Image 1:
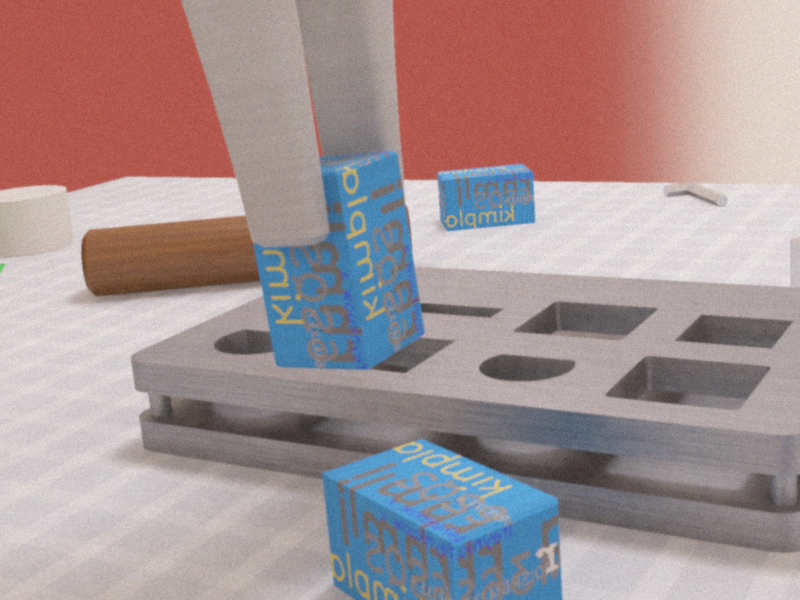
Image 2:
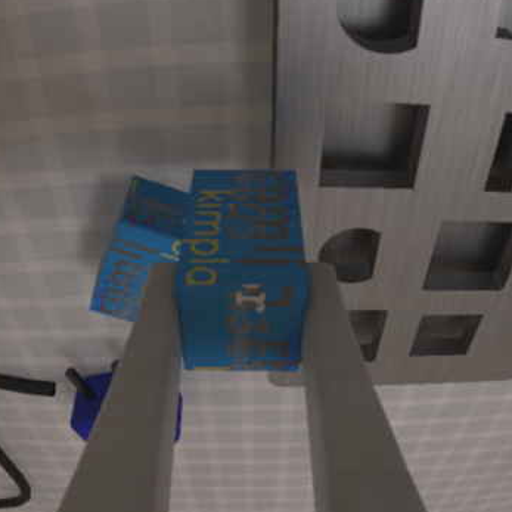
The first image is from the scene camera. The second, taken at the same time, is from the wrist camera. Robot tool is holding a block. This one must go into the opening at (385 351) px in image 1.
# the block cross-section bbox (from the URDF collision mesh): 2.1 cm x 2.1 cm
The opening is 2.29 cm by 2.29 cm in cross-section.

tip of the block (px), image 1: (351, 351)
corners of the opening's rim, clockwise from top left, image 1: (312, 363), (367, 332), (455, 340), (405, 373)
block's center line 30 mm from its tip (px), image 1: (326, 199)
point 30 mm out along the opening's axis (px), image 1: (373, 217)
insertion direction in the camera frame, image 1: [0.08, 0.96, 0.26]
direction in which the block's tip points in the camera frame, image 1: [0.15, 0.96, 0.24]
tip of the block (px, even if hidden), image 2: (244, 210)
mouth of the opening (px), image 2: (373, 147)
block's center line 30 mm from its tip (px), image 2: (241, 306)
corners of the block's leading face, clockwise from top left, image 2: (196, 170), (292, 171), (287, 246), (200, 245)
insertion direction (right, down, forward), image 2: [0.00, -0.75, 0.66]
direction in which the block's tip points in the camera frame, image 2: [0.02, -0.70, 0.72]
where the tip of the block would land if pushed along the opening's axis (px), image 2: (244, 183)
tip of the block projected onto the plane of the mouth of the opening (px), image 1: (356, 400)
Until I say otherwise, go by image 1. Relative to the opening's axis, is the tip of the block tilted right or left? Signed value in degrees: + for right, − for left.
+4
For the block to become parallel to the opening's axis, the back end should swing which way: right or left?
right
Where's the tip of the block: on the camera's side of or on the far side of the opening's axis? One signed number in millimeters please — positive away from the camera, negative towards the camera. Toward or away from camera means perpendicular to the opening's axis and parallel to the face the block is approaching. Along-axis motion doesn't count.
-29.7
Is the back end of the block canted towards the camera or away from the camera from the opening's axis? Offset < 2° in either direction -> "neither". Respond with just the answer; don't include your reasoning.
neither
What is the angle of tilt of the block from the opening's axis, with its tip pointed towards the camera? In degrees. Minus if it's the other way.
+1
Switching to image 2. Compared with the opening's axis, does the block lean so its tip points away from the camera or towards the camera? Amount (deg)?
away, 4°
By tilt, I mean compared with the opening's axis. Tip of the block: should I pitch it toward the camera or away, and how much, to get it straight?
Toward, 4°
